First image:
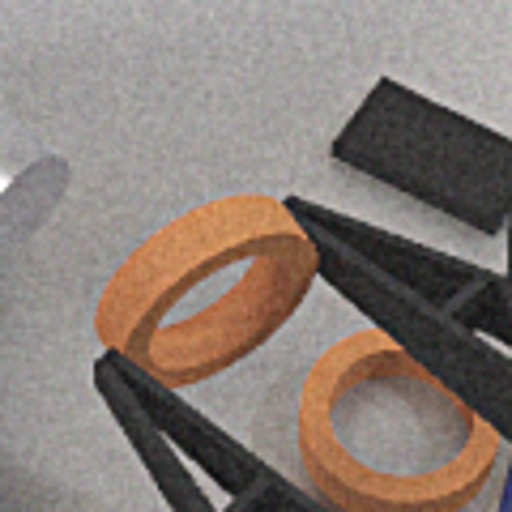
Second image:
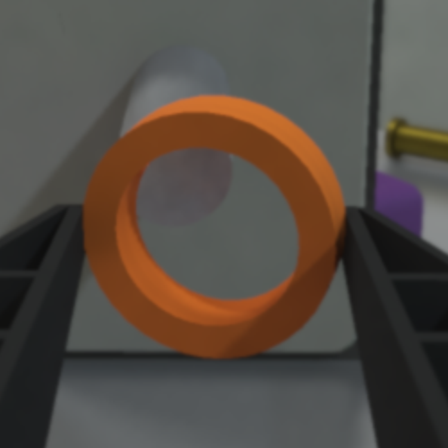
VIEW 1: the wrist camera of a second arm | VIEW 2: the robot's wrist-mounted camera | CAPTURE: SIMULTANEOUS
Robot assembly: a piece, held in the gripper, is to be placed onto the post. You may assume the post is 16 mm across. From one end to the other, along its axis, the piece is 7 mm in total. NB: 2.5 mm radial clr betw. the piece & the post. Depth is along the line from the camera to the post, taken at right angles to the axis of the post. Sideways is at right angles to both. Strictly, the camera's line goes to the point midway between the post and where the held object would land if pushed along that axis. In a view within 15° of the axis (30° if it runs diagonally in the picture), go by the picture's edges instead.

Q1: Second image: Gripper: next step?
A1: Swing the piece's back end 14.9 deg right, pivoting on its leading end. Shift the piece 6 mm left and 3 mm away from the camera. Then guide it straight on.
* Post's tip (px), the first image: [26, 205]
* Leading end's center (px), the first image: [192, 272]
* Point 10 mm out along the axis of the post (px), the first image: [79, 249]
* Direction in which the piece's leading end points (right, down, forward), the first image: [-0.51, -0.68, 0.52]
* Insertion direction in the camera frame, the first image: [-0.72, -0.55, 0.42]
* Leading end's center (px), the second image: [222, 216]
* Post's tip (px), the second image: [172, 170]
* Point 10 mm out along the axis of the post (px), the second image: [170, 195]
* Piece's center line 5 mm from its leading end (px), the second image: [210, 231]
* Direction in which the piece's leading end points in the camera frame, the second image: [0.25, -0.29, 0.92]
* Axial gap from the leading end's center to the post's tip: 24 mm
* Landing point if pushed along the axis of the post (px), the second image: [221, 155]
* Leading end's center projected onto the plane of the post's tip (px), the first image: [61, 166]
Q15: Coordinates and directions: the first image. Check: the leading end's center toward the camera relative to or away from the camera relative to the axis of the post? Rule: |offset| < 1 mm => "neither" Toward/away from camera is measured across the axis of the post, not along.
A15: neither
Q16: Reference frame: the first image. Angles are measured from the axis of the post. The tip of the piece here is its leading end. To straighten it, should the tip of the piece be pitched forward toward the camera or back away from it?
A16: The tip should be pitched forward toward the camera.
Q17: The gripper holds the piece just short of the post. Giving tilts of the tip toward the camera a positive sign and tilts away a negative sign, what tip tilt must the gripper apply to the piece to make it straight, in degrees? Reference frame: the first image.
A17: +6.1°
